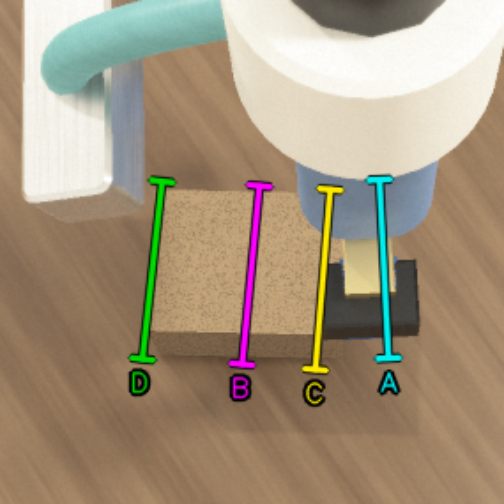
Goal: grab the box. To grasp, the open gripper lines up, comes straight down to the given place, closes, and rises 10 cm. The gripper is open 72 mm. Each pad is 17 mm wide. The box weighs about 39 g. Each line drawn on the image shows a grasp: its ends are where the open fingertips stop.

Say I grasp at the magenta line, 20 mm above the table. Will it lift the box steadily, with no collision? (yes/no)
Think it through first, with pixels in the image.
Open fingertips: (242, 364) and (259, 185)
Way in: clear.
The fingers overlap it by 19 mm from their tips.
Width at the pads: 56 mm
Once gripped, the pads press on it head-on.
Weight: about 39 g
Center of mass: (250, 275), 0 mm horizontally from the middle of where it's gripped
The pads can hold that.
Answer: yes
